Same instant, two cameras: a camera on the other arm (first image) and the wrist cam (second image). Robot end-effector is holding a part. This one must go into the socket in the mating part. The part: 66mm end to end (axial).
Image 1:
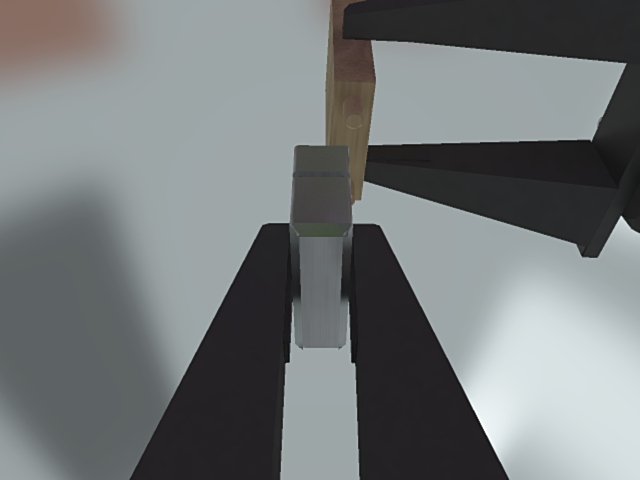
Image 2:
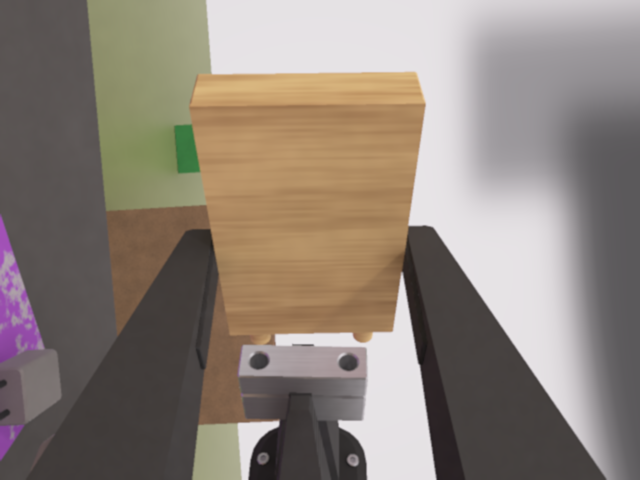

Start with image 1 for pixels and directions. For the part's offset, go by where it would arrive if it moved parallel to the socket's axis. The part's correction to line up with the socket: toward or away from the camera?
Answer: Toward

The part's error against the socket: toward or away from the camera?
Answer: Away

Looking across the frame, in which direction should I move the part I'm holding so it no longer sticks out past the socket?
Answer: To the left.

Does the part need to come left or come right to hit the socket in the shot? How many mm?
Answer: Left, 6.8 mm
